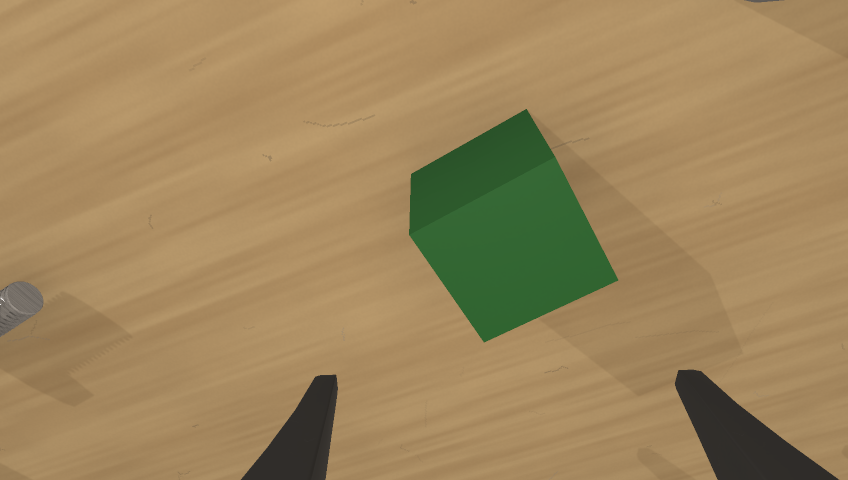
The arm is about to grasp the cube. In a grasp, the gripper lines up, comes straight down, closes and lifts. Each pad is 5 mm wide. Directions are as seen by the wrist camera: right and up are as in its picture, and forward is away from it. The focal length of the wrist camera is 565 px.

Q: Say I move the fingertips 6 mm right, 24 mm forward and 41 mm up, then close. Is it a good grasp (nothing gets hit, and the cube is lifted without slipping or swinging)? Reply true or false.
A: false

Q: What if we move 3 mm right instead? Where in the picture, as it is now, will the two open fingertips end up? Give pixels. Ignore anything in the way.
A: (352, 381) and (691, 377)

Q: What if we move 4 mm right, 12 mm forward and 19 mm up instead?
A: (359, 288) and (668, 284)

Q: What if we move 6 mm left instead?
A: (311, 381) and (651, 377)

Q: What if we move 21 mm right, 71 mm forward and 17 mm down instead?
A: (428, 379) and (643, 376)

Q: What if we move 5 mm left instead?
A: (312, 381) and (651, 377)

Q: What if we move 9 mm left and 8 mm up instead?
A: (295, 343) and (635, 338)
